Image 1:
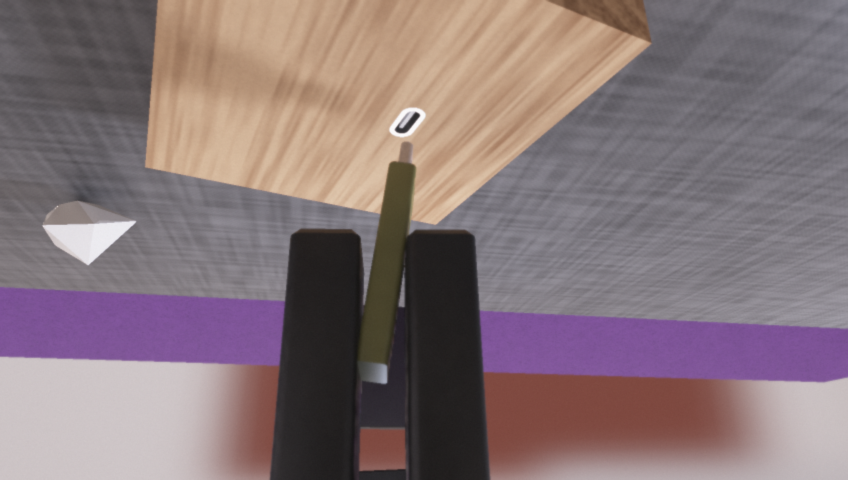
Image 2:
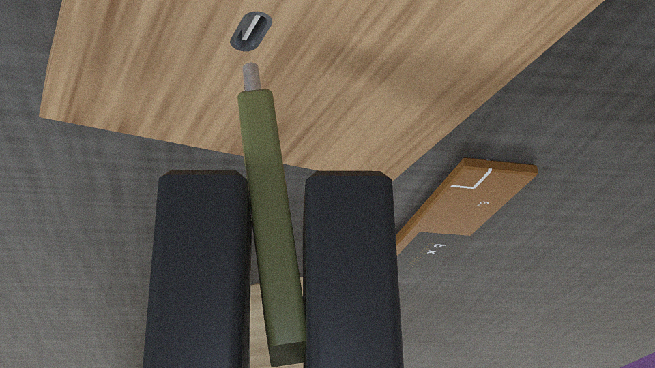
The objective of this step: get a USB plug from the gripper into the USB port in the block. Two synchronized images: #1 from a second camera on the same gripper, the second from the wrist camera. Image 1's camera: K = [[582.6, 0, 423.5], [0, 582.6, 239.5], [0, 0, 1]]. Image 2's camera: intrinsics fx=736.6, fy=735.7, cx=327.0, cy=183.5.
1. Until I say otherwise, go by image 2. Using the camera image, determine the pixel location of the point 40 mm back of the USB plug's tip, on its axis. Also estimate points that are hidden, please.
(283, 318)

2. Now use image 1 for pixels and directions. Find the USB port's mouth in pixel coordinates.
(407, 122)

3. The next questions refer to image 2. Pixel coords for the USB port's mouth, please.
(250, 31)

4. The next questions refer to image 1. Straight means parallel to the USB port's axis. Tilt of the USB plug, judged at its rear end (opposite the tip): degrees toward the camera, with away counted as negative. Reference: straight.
3°

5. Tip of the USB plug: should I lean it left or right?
Left.

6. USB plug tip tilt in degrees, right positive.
7

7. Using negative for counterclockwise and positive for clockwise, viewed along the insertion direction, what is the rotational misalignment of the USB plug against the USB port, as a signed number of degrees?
-22°

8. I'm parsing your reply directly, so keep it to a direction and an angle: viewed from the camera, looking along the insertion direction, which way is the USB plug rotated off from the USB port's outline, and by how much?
counterclockwise 22°

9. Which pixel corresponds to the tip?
(406, 152)

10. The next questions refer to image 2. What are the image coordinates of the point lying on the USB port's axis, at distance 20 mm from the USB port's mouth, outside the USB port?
(249, 136)

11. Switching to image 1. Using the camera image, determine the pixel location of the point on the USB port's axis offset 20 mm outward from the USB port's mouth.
(406, 208)

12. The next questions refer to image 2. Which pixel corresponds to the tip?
(250, 76)

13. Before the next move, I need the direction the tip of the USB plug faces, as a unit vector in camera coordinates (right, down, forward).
[-0.16, -0.90, 0.40]

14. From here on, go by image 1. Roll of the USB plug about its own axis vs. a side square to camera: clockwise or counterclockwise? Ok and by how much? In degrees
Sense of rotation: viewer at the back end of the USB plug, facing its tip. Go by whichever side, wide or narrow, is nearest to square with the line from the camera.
Counterclockwise, 3 degrees

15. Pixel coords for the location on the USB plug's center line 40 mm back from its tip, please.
(376, 343)

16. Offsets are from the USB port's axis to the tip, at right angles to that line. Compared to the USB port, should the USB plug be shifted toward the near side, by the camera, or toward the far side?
Toward the far side, 1.1 mm.

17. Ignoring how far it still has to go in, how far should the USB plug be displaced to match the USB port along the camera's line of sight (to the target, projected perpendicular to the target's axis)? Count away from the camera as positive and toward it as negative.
+1.1 mm

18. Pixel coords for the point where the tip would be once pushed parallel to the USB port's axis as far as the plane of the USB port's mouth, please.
(407, 119)

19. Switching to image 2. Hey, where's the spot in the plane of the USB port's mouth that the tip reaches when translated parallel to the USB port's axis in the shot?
(251, 36)

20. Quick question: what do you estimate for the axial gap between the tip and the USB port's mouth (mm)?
8.0 mm
